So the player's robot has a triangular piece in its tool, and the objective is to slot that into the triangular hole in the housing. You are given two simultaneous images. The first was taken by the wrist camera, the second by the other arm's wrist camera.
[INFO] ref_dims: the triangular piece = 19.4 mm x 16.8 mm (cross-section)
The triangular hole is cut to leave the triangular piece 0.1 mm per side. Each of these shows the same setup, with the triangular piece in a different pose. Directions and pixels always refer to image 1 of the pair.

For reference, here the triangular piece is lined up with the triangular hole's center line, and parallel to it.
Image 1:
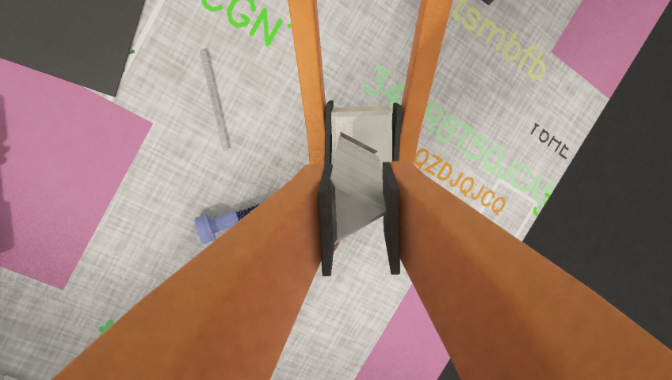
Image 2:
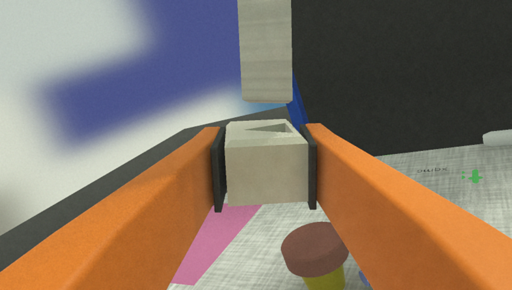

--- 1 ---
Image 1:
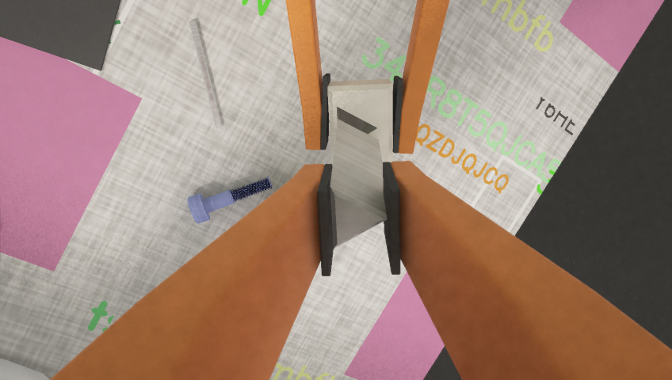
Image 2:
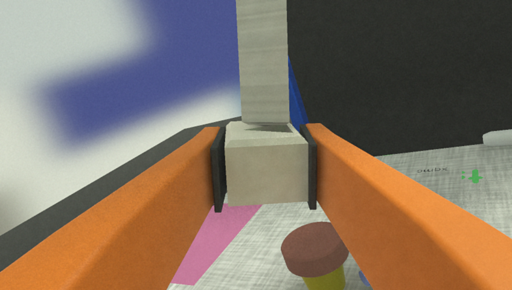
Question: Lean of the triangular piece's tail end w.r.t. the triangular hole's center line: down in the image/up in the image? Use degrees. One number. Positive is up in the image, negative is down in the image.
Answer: -4

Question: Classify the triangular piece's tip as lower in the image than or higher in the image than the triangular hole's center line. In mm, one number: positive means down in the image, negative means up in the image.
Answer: 4.5

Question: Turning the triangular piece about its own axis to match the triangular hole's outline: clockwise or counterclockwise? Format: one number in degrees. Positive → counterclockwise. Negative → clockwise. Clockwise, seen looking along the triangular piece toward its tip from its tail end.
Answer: 0
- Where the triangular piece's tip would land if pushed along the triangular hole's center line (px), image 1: [352, 139]
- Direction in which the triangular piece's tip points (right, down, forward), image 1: [0.03, -0.38, 0.92]
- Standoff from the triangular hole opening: 1.0 mm
